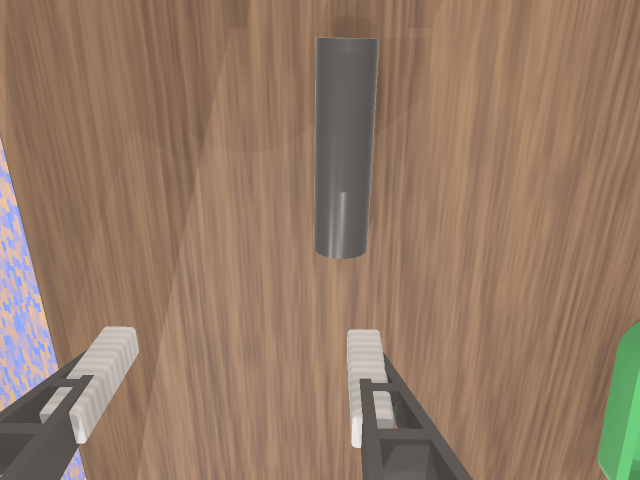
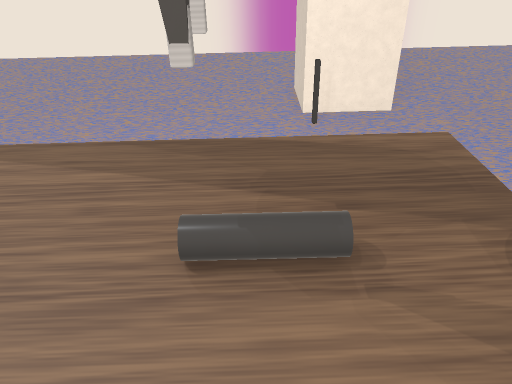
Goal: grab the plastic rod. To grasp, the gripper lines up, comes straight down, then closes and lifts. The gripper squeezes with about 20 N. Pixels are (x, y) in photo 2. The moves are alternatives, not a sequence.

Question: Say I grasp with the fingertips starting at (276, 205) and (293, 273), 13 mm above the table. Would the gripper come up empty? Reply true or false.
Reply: false

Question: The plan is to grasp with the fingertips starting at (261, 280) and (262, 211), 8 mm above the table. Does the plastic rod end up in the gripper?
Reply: Yes.

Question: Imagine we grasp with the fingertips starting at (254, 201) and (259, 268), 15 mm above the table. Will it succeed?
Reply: Yes

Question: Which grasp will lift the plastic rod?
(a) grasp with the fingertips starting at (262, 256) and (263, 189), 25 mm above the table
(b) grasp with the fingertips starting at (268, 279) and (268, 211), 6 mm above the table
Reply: (b)

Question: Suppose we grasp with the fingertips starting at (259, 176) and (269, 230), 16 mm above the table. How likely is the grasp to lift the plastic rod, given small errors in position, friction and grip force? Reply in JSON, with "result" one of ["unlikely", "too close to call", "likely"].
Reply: {"result": "unlikely"}

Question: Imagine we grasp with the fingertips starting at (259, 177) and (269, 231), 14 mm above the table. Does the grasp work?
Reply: No
